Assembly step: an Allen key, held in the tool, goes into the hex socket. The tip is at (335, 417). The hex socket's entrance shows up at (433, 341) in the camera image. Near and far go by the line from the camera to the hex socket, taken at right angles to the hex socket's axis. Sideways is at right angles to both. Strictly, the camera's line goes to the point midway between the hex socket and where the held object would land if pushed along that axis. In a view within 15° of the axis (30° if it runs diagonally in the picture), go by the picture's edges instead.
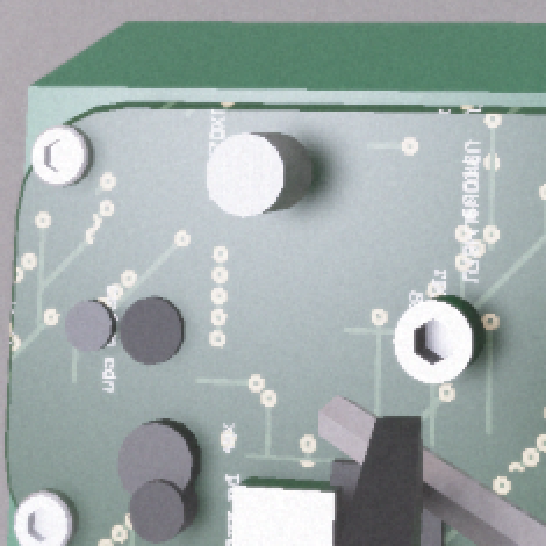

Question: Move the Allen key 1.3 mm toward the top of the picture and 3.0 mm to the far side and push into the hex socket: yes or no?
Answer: No. That move goes the wrong way. Tilt the Allen key's rear end 31° toward the top of the picture and 38° to the far side, pivoting on its tip. Twist it 2° clockwise, as seen from its rear end. Shift the Allen key 1.3 mm toward the top of the picture and 3.0 mm to the near side. Then slide it straight in.

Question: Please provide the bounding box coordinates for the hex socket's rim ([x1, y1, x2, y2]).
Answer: [413, 319, 453, 364]

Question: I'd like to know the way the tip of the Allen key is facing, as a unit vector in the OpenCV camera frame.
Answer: [-0.57, -0.08, 0.82]

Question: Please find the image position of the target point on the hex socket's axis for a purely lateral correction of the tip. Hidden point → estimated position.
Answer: (360, 383)

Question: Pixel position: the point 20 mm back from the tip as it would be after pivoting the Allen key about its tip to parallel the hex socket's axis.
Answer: (245, 472)

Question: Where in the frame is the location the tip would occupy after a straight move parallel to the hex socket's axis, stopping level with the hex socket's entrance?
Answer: (412, 370)
